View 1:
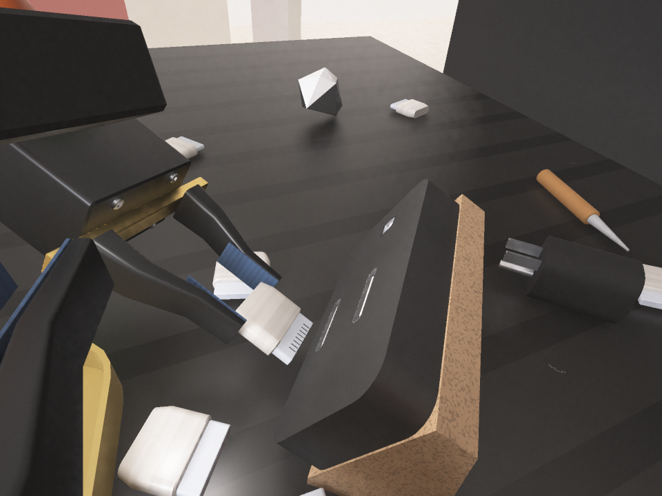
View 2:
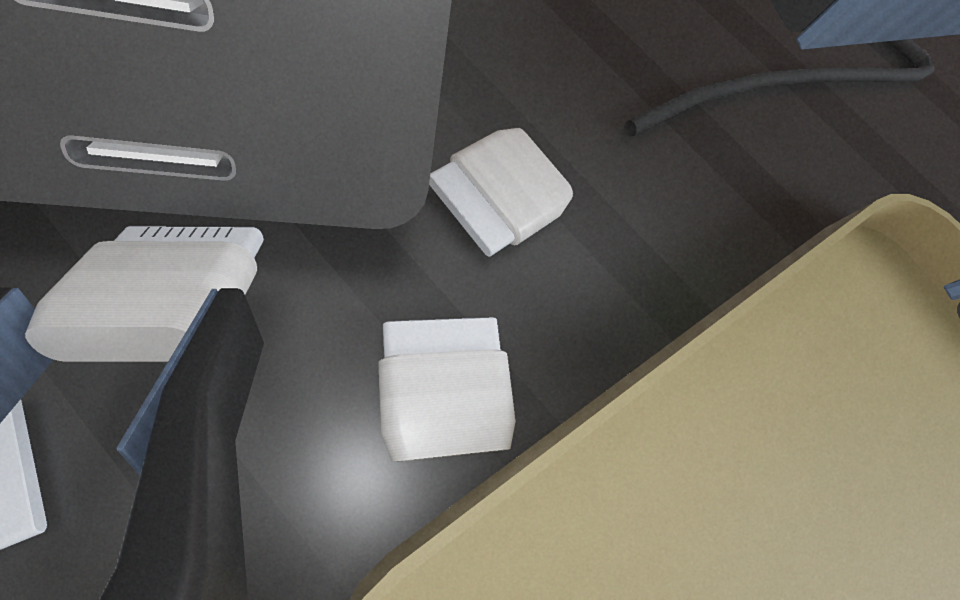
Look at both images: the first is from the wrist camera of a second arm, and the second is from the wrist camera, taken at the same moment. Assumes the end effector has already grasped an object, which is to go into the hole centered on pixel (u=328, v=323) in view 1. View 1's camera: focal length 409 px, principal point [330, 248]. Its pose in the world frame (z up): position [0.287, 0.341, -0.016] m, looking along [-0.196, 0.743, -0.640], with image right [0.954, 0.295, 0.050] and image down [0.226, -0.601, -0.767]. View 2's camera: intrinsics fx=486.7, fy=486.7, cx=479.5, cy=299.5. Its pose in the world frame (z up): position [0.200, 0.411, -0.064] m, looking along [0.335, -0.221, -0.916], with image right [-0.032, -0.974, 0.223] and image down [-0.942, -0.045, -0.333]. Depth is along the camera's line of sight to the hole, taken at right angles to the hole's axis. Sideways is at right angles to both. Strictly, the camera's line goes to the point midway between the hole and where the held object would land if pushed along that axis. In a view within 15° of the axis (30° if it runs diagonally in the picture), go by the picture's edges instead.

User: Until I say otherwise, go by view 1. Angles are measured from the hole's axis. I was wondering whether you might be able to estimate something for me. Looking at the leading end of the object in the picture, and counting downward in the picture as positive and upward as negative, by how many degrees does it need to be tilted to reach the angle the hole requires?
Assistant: -3.6°
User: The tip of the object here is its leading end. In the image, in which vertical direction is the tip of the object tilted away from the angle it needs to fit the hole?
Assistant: Down
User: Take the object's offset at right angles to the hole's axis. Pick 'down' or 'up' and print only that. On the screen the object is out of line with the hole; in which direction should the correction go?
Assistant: up
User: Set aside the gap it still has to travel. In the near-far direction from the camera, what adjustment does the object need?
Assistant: Move it nearer the camera.
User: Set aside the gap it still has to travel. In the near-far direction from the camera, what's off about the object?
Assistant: It's too far from the camera.
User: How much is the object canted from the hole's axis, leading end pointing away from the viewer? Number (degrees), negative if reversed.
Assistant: -6.0
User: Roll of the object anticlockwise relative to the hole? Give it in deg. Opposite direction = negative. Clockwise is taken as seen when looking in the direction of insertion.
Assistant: +9.0
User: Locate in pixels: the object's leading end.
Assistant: [301, 343]
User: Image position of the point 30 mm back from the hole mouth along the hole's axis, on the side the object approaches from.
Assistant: [272, 284]
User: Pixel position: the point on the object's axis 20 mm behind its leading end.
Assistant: [265, 315]
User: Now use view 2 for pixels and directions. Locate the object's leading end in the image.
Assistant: [195, 234]
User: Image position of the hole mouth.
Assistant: [151, 159]
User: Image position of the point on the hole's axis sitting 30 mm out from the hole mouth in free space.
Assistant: [77, 246]
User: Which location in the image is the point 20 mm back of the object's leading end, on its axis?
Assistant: [148, 298]
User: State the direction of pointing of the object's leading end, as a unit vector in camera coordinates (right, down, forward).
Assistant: [-0.02, -0.67, 0.74]
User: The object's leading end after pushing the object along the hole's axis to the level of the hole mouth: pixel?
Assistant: [200, 225]
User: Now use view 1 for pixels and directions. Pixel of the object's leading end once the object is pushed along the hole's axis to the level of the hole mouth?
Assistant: [307, 347]
